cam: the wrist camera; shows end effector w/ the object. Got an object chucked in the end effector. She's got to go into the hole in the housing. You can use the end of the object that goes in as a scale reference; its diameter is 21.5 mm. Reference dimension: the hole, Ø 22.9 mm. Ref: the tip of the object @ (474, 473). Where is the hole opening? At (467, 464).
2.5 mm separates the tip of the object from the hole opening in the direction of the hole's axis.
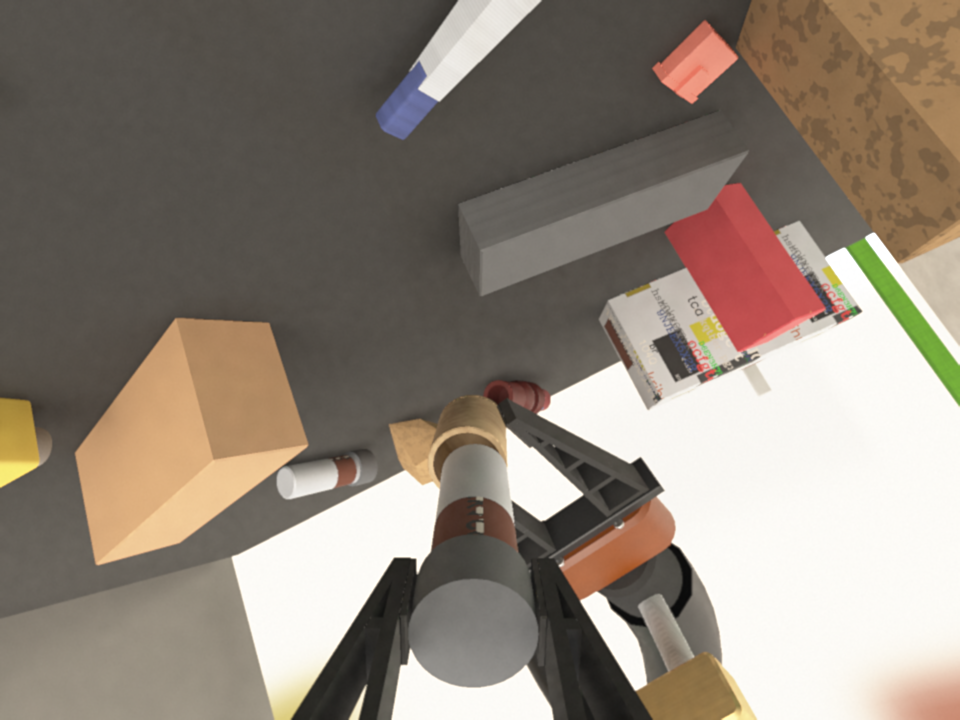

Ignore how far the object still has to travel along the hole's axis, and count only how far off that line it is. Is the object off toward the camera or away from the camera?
away from the camera
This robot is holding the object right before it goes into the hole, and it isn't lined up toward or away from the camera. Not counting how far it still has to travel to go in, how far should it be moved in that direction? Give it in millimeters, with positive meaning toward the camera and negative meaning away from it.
+1.5 mm
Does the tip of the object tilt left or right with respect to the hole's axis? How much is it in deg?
Left, 2°
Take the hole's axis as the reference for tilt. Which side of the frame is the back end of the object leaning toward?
Right
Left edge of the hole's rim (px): (433, 461)
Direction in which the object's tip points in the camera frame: [-0.01, -0.25, 0.97]
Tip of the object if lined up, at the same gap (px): (467, 468)
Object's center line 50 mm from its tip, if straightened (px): (465, 569)
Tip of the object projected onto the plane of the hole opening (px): (475, 470)
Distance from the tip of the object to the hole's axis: 3.1 mm
